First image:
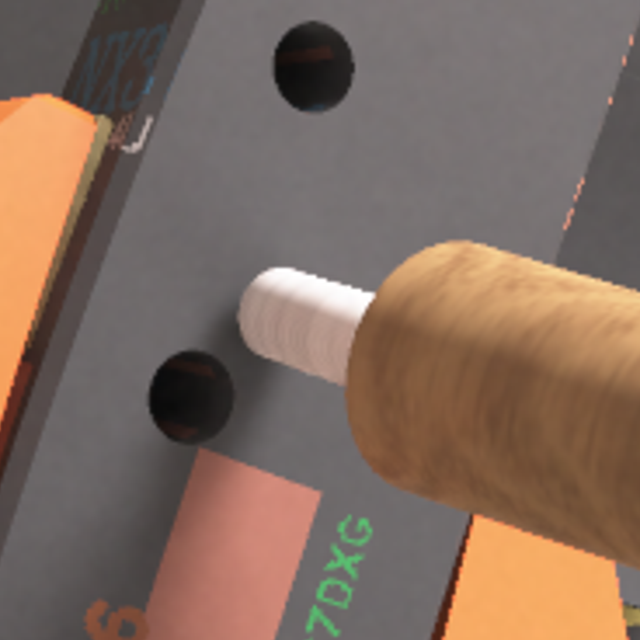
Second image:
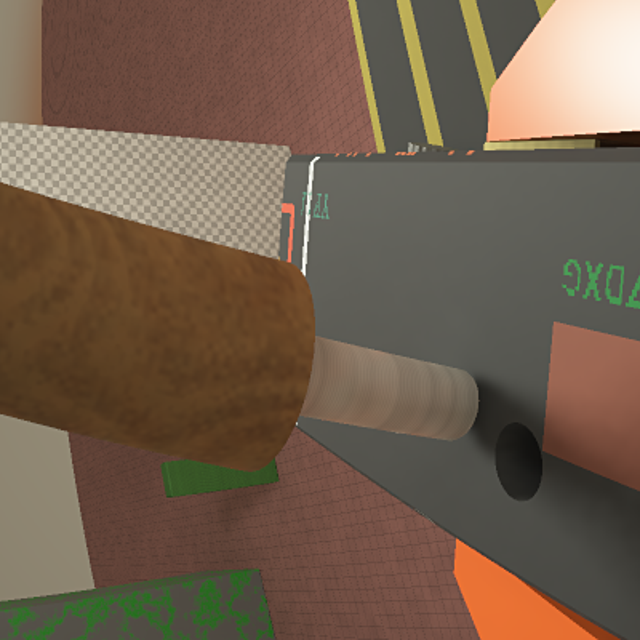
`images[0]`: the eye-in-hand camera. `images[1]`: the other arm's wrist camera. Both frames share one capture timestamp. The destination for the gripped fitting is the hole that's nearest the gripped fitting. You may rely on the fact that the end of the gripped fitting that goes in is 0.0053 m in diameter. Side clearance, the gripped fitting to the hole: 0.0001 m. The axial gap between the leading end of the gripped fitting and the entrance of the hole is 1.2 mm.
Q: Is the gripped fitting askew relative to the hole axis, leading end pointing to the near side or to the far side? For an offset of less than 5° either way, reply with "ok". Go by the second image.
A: far side
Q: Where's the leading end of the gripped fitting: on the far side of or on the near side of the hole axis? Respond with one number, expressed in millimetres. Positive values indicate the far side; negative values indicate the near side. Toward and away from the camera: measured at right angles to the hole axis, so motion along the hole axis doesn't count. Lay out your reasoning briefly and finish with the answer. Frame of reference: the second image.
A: The second image: leading end at [456, 405], hole at [517, 462]
The first image: leading end at [274, 312], hole at [191, 397]
Let g be the gap along the axis, d the offset away from the second image's camera, and s the offset downward in the second image
s ≈ -4.4 mm
In the second image it looks 3.9 mm out along the axis: 0.82 g + 0.58 d + 0.03 s = 3.9
In the first image it looks -5.9 mm across the axis (down is positive): -0.98 d + 0.19 s = -5.9
Solving: g = 1.3 mm, d = 5.2 mm
So: 5.2
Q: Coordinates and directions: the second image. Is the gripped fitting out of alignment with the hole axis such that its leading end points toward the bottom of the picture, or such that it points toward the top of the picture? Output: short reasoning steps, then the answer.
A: Leading end at [456, 405]
30 mm back along its center line: [41, 310]
If it were straight, that would be at [24, 414]
The difference has a component of 98.7 px toward the top of the picture
At about 17.32 px/mm, that's 98.7 / 17.32 = 5.7 mm
Its rear end leans asin(5.7 / 30) = 11° that way, so its leading end points toward the bottom of the picture
So: down
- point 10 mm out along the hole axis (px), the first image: [263, 415]
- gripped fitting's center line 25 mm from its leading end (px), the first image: [570, 408]
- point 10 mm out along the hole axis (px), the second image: [385, 476]
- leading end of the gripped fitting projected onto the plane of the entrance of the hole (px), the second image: [470, 404]
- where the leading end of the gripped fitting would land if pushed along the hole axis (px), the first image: [265, 311]
